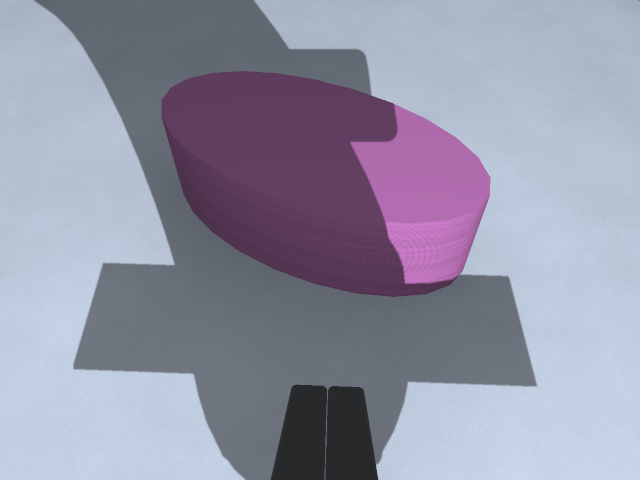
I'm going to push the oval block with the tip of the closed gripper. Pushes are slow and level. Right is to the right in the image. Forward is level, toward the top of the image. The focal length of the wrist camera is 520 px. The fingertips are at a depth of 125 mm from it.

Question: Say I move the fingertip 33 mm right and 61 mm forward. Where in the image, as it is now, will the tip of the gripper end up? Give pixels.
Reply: (428, 234)

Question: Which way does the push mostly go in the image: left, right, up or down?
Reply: up

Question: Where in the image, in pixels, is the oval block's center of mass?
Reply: (314, 178)

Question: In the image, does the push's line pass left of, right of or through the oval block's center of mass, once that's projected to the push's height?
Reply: Right of it

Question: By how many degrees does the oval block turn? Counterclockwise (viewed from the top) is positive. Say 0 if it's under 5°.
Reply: 24

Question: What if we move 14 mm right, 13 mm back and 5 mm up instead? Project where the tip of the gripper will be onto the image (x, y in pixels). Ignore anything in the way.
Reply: (389, 478)

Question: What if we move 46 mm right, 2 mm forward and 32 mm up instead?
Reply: (565, 361)

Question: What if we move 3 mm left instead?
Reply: (314, 428)
